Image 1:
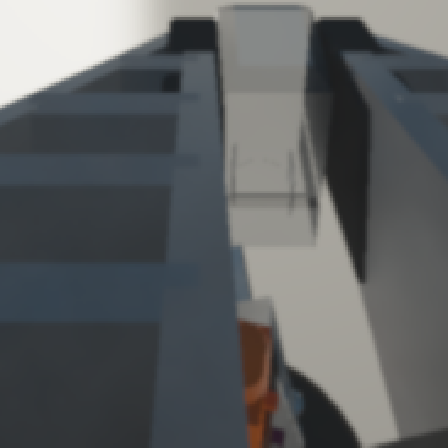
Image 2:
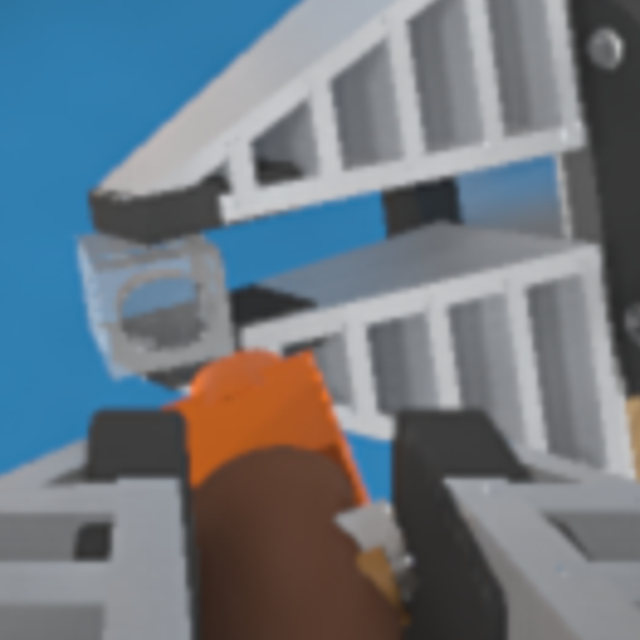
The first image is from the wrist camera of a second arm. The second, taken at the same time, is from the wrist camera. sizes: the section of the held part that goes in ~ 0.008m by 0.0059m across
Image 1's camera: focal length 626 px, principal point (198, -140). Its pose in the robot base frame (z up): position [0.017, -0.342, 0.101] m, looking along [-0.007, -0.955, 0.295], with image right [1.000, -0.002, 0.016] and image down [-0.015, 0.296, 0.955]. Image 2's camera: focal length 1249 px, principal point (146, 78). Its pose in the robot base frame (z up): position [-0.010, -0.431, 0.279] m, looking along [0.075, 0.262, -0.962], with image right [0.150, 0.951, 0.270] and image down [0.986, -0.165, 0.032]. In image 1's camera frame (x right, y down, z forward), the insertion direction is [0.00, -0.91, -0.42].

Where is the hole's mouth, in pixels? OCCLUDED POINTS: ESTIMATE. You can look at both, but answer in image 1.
(261, 194)
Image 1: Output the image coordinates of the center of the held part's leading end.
(245, 354)
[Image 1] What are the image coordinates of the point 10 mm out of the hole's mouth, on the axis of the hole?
(257, 248)
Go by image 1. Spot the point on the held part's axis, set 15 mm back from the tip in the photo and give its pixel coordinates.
(245, 393)
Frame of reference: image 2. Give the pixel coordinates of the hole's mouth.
(166, 314)
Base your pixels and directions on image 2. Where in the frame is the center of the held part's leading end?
(242, 389)
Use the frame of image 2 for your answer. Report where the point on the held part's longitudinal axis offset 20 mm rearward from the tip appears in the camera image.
(266, 510)
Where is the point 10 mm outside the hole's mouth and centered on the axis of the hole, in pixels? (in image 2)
(183, 339)
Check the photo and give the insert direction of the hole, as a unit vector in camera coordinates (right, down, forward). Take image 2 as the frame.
[-0.14, -0.04, 0.99]
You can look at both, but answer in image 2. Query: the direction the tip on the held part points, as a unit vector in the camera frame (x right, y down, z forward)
[0.00, -0.11, 0.99]
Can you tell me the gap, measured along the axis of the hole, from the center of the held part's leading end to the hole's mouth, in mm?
30.5
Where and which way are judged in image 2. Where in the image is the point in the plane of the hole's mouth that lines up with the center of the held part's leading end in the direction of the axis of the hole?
(176, 302)
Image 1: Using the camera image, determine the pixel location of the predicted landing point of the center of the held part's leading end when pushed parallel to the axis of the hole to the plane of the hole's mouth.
(253, 203)
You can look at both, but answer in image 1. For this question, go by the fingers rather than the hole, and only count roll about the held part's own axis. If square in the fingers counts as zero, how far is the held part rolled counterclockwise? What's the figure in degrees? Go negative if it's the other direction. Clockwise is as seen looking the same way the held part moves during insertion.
21.6
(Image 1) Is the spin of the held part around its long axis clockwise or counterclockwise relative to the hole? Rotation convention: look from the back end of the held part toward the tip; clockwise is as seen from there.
counterclockwise
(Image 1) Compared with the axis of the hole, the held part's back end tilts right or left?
right
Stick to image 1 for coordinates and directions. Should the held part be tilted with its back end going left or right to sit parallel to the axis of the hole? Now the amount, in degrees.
1.6° left
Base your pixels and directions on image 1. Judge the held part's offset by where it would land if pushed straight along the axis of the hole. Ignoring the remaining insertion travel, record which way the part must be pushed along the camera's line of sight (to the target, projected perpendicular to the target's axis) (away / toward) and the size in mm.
Away, 1.3 mm
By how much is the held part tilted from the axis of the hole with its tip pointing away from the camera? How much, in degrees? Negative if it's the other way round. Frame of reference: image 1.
-9.1
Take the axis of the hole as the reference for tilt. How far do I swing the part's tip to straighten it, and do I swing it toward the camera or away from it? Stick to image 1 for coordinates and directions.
9.1°, away from the camera
